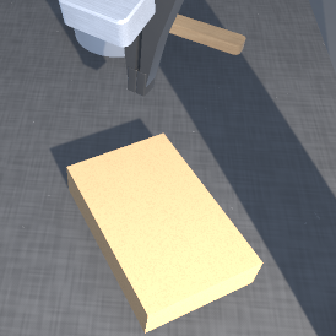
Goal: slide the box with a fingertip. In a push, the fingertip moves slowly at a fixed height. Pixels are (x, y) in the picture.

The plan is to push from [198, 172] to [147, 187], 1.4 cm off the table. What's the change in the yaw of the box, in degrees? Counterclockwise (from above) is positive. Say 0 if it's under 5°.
24
